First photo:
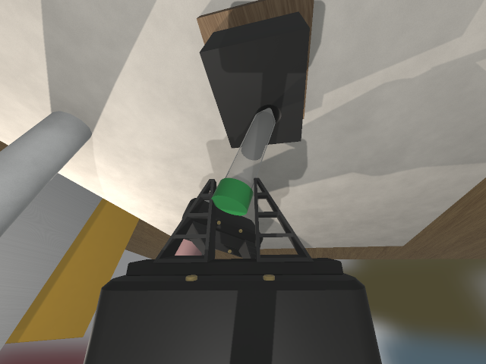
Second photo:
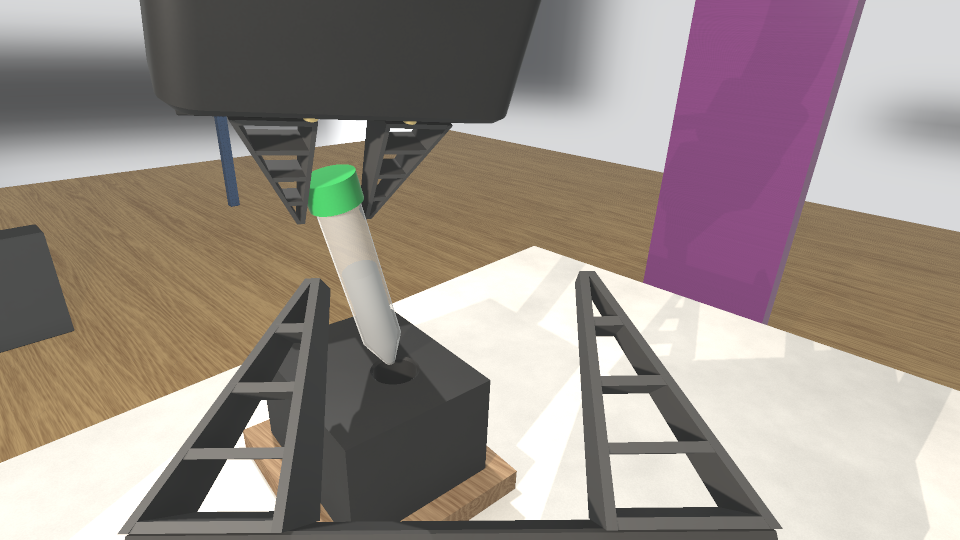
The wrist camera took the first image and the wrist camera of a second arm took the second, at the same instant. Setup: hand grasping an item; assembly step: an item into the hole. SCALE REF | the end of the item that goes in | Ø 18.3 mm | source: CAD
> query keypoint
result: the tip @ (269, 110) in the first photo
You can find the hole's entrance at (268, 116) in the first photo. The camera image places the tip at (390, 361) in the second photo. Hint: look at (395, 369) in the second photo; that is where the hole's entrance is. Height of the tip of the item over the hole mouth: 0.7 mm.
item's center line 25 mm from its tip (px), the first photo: (261, 127)
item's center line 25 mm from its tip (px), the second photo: (377, 322)
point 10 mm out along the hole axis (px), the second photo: (394, 351)
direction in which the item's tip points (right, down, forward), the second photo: [0.15, 0.83, 0.54]
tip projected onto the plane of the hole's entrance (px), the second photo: (390, 362)
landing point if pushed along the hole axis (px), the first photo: (269, 109)

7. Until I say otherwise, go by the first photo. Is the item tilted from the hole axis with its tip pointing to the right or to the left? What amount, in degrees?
right, 15 degrees

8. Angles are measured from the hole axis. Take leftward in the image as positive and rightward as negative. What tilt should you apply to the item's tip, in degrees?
15°

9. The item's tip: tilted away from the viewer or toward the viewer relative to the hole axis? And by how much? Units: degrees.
toward, 1 degree

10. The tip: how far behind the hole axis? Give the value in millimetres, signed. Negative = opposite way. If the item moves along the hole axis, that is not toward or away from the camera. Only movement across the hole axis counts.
-6

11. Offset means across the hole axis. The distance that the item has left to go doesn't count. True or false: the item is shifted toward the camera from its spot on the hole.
True

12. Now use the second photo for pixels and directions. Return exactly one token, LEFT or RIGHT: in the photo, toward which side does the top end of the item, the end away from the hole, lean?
LEFT
